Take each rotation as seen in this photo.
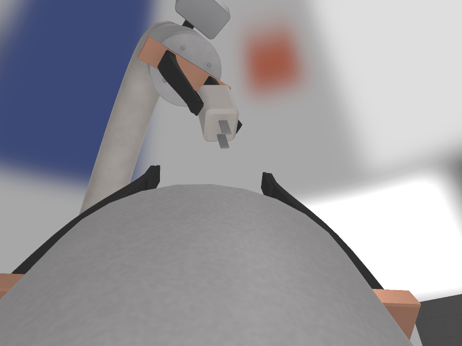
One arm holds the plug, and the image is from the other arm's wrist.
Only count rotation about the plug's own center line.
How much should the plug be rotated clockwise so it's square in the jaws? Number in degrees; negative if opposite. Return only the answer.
31
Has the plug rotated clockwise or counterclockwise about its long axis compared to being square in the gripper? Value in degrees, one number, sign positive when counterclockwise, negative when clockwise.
31
